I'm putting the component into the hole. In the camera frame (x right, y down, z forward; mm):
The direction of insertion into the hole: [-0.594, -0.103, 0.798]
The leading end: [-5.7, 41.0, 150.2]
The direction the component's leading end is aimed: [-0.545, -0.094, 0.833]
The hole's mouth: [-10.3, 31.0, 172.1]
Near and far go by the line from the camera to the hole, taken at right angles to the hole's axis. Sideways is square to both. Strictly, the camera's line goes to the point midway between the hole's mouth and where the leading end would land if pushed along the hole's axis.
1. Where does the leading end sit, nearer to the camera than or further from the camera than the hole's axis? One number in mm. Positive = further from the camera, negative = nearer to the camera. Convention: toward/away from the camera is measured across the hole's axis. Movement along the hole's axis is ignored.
-4.4
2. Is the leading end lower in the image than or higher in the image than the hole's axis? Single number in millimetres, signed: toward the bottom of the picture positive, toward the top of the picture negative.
11.5
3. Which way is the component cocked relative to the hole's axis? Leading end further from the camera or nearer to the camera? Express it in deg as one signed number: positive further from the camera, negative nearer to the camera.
3.2
